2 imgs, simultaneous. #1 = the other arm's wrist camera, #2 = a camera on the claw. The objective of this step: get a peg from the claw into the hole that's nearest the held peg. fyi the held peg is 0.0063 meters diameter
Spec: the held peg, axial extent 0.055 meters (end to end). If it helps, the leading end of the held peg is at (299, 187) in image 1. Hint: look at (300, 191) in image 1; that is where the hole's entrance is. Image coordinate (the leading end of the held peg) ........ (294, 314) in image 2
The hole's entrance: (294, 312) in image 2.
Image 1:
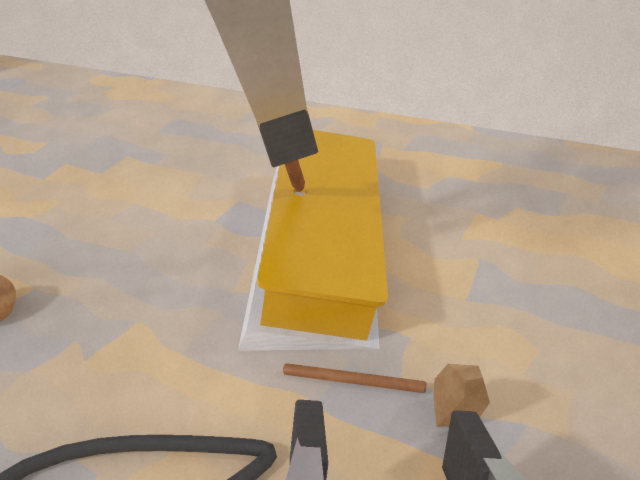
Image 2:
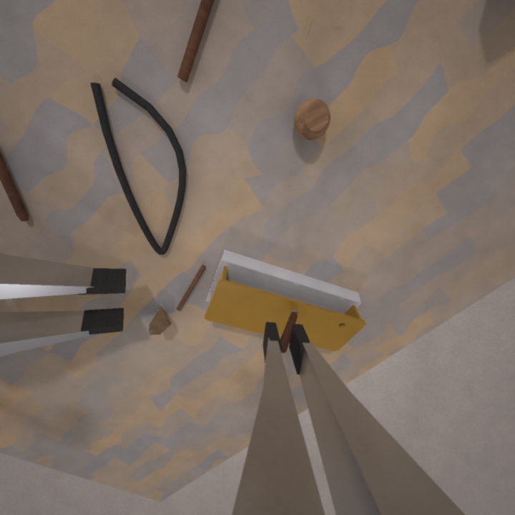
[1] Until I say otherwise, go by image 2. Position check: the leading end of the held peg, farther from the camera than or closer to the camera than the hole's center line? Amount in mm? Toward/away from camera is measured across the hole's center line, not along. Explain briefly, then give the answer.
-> Image 2: tip at (294, 314), hole at (294, 312)
Image 1: tip at (299, 187), hole at (300, 191)
Let g be the gap along the axis, d the offset away from image 2's camera, and s the offset to the right in image 2
s ≈ 0.0 mm
In image 2 it looks 1.4 mm out along the axis: 0.77 g + 0.63 d = 1.4
In image 1 it looks -0.6 mm across the axis (right is positive): 0.82 d - 0.58 s = -0.6
Solving: g = 2.4 mm, d = -0.7 mm
Answer: 0.7 mm closer
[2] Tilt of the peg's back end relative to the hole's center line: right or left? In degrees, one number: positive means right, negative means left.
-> -12
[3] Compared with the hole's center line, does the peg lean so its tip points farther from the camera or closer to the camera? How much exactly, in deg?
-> 29° farther
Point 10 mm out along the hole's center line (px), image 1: (303, 173)
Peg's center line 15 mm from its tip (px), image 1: (293, 169)
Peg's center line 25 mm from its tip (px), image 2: (289, 327)
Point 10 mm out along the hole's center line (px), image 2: (295, 321)
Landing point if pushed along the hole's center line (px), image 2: (294, 311)
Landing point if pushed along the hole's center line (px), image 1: (299, 191)
